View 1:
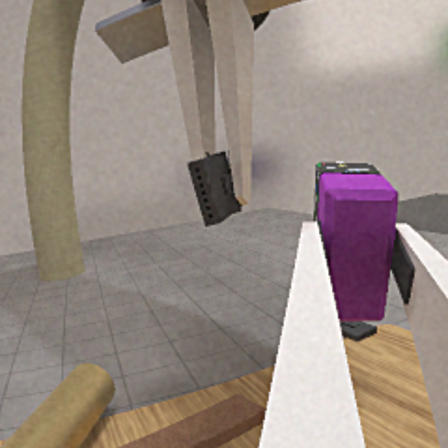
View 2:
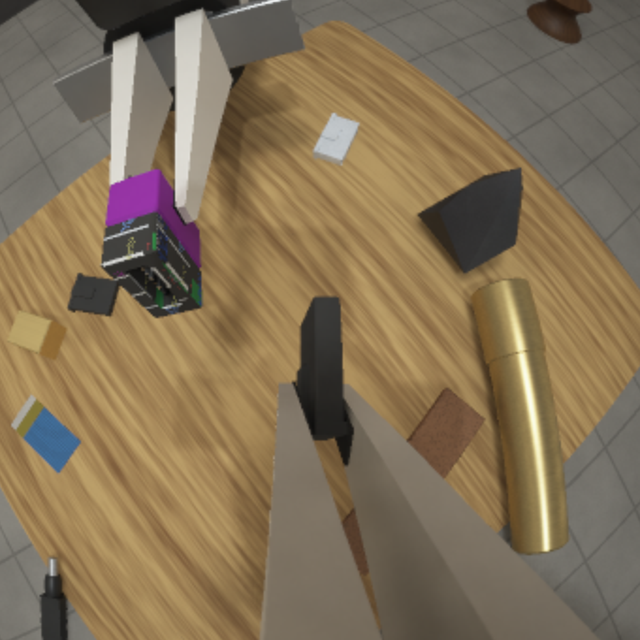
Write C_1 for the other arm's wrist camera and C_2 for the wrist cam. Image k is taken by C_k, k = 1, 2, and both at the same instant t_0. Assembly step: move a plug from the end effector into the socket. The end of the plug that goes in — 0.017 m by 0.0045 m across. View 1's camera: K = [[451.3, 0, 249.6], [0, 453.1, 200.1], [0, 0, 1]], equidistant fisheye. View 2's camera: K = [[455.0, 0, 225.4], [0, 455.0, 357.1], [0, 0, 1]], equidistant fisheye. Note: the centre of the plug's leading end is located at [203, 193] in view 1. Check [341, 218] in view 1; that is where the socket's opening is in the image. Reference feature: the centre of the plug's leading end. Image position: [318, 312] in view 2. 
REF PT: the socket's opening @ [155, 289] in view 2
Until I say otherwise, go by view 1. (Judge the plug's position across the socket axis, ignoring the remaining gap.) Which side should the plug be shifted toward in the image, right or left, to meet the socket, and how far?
Right, 33 mm

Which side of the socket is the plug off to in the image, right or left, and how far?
Left, 33 mm

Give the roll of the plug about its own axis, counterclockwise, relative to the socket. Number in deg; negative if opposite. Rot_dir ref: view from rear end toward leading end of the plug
-17

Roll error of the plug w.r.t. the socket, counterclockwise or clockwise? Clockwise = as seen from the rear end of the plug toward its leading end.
Clockwise

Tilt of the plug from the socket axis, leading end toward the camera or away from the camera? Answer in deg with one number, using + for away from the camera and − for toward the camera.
-7

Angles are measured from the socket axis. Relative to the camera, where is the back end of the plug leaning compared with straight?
Away from the camera

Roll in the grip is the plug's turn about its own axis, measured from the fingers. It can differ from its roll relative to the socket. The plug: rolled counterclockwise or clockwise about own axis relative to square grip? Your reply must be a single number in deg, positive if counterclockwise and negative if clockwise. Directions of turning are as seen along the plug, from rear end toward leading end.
0

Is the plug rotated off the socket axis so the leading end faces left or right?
Left

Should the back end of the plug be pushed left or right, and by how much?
Left, 8°
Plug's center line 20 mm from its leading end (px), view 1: [223, 184]
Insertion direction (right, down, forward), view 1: [-0.07, 0.28, -0.96]
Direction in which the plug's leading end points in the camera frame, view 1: [-0.20, 0.15, -0.97]
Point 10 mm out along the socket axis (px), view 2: [154, 331]
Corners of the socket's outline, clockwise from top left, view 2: [124, 271], [147, 265], [182, 304], [162, 309]
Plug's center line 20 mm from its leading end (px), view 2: [320, 424]
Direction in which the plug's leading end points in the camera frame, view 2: [0.02, -0.97, 0.23]
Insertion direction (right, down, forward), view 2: [-0.06, -0.92, 0.38]
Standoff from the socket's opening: 1.4 cm
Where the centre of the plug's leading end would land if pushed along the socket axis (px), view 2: [307, 250]
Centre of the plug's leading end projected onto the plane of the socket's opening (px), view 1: [193, 209]
